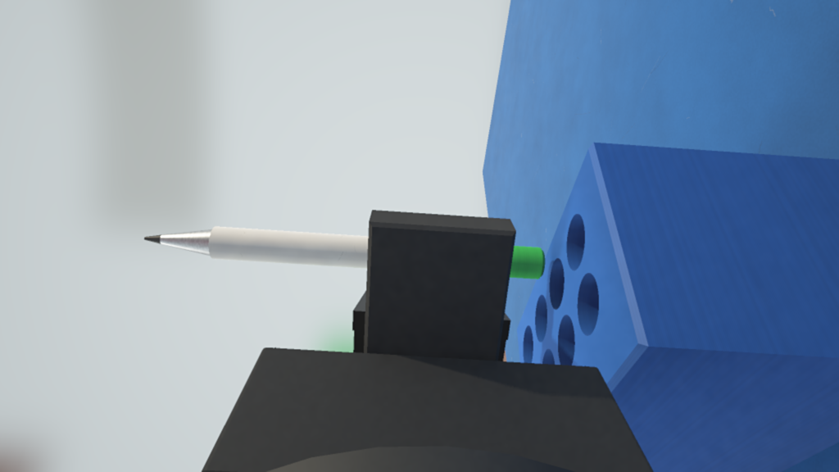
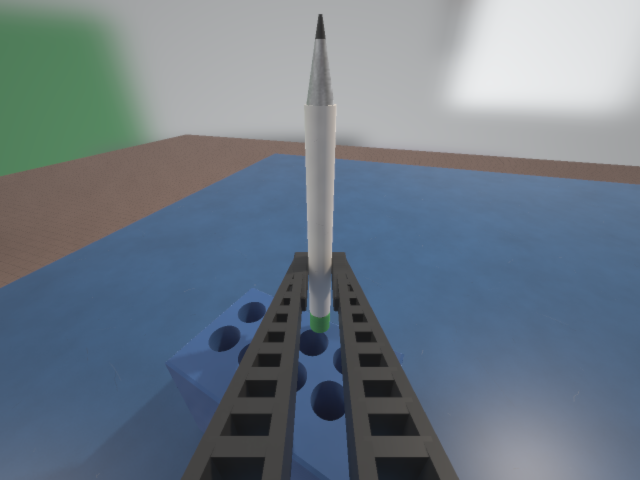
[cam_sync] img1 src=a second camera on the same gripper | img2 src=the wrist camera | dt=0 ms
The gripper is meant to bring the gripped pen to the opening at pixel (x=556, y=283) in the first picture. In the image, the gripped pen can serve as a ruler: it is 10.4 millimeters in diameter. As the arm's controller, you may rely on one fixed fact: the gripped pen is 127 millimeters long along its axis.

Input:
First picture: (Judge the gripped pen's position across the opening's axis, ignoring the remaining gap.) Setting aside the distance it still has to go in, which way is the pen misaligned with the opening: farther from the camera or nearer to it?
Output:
Farther
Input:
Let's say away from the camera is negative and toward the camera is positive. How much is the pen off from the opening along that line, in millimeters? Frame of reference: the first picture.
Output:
-5 mm
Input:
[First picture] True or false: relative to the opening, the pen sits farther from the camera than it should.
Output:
True
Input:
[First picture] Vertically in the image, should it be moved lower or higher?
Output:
Lower
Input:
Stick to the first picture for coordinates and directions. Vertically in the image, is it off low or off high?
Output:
High
